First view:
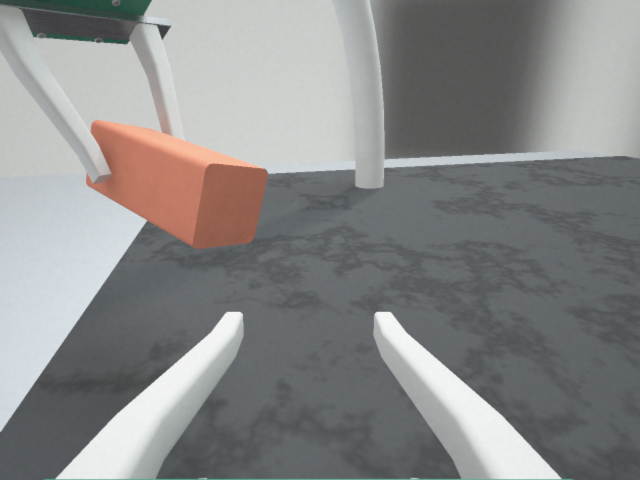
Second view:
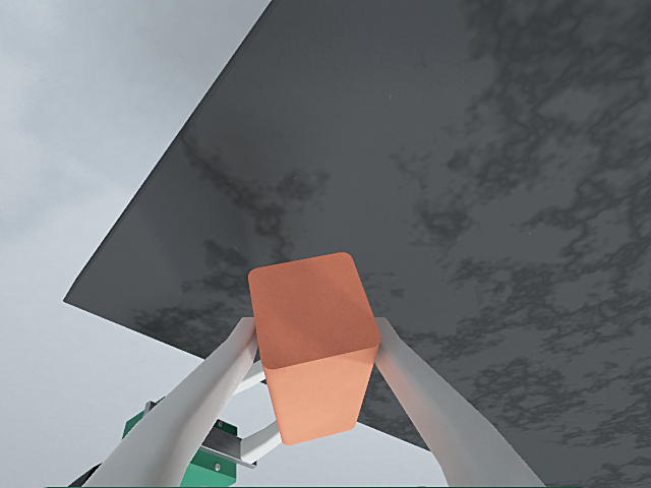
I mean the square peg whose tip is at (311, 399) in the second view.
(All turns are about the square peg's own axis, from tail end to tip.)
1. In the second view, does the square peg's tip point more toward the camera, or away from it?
away

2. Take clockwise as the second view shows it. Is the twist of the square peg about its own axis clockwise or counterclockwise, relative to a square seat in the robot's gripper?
counterclockwise
